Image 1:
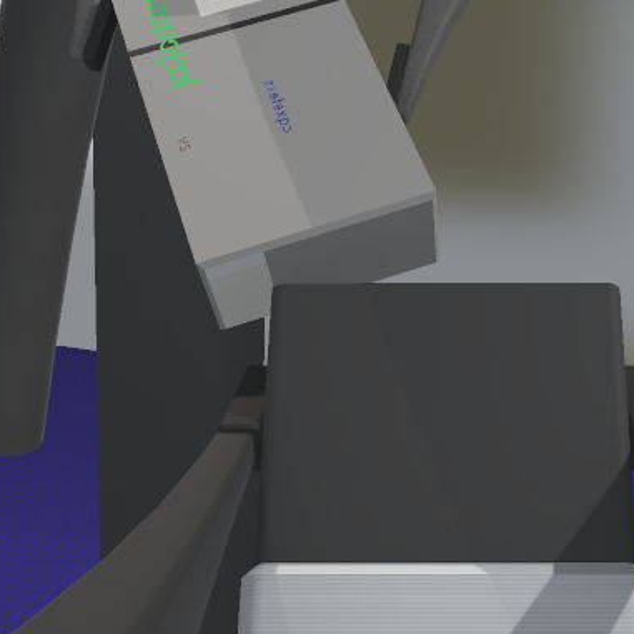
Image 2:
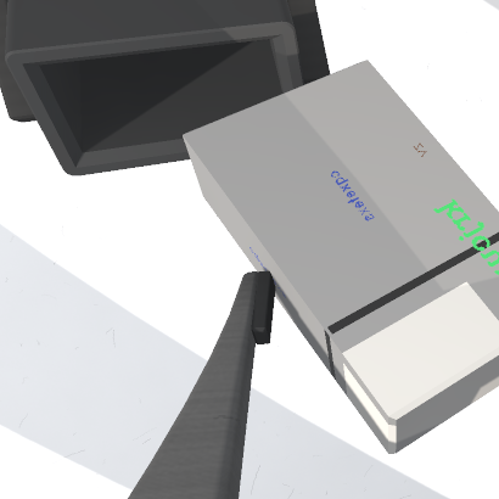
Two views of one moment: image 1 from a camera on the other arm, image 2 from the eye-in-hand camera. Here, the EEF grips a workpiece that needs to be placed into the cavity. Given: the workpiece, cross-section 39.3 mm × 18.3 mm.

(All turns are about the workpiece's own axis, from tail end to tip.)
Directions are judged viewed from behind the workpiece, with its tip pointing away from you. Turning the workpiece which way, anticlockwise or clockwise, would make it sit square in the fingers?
anticlockwise
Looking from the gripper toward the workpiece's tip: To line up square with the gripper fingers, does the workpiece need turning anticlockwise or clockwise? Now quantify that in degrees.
anticlockwise, 4 deg
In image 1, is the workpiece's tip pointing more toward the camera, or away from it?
toward
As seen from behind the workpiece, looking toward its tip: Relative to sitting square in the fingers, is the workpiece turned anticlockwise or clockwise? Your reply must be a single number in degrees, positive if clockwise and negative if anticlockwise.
4
